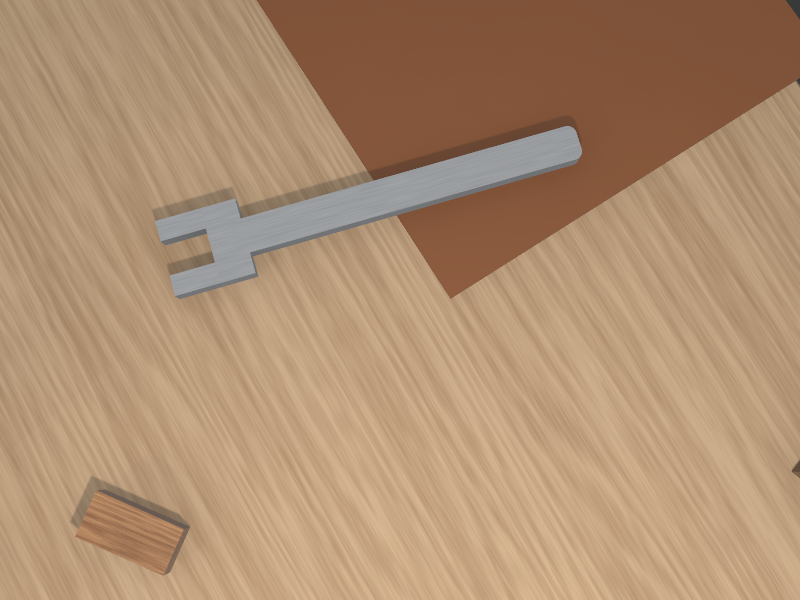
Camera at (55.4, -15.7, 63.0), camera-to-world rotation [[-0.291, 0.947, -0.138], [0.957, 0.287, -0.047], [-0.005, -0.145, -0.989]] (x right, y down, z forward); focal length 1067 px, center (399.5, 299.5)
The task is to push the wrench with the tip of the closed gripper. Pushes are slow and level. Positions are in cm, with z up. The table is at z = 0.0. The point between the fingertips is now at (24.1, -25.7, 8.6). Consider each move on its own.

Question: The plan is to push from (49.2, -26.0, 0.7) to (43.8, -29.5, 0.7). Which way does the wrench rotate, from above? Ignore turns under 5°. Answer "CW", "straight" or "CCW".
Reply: CW

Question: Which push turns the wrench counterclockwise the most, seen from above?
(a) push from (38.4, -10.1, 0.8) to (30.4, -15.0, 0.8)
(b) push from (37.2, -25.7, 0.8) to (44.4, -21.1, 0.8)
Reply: (a)

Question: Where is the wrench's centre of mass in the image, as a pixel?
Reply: (354, 206)

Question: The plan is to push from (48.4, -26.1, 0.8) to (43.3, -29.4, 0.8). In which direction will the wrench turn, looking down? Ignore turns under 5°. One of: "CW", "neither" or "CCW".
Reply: CW

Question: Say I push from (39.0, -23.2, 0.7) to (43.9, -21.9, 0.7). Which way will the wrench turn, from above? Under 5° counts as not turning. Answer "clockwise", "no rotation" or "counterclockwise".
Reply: clockwise

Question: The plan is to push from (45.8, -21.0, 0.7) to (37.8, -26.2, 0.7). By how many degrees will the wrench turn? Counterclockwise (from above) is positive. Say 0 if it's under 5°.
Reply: -26

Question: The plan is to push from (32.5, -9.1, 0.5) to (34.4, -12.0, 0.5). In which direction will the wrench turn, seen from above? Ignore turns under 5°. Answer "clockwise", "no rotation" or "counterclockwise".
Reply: no rotation
